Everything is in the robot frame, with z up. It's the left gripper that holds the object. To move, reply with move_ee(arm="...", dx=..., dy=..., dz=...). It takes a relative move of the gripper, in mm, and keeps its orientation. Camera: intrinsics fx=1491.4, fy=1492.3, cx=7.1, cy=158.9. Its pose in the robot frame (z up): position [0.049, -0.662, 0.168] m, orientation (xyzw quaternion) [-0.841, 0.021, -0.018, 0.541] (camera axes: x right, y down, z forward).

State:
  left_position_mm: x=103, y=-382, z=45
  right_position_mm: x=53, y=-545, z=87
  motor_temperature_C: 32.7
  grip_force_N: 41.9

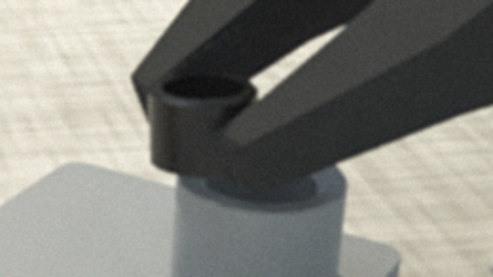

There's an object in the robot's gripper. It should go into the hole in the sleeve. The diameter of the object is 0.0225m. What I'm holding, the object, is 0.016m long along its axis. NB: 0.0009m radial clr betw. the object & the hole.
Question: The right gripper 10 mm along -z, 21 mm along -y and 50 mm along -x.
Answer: move_ee(arm="right", dx=-50, dy=-21, dz=-10)
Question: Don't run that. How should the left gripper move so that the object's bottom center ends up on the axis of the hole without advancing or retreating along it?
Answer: move_ee(arm="left", dx=14, dy=6, dz=0)
